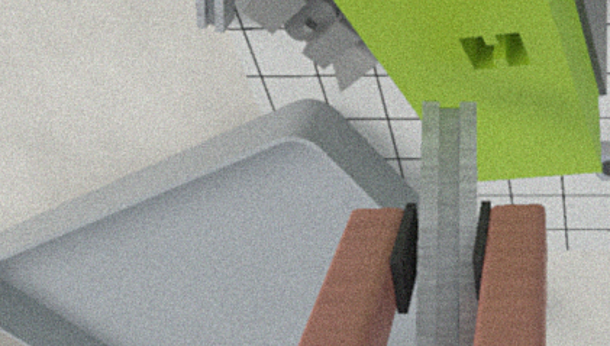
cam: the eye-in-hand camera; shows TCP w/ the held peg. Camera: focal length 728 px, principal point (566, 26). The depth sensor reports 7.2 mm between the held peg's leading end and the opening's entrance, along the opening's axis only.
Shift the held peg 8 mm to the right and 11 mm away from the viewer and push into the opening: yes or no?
No. That move goes the wrong way. Tilt the held peg's back end 4° to the left and 5° toward the viewer, pivoting on its leading end. Roll it 20° anticlockwise, as seen from its back end. Shift the held peg 8 mm to the right and 11 mm toward the viewer. Then guide it straight in.

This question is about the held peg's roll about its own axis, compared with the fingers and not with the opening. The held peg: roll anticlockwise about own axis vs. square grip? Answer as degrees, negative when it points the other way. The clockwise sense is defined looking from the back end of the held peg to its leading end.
-11

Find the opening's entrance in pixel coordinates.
(495, 51)

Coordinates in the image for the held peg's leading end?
(448, 110)

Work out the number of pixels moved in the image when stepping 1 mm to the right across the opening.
5.4

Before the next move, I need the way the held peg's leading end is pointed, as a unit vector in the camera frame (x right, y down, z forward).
[-0.07, -0.87, 0.49]

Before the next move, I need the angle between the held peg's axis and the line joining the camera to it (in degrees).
67°

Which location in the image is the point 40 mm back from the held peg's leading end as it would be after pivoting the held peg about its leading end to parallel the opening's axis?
(428, 332)

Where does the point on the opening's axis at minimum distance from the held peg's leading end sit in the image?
(494, 85)

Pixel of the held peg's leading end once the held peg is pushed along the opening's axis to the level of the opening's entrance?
(451, 77)
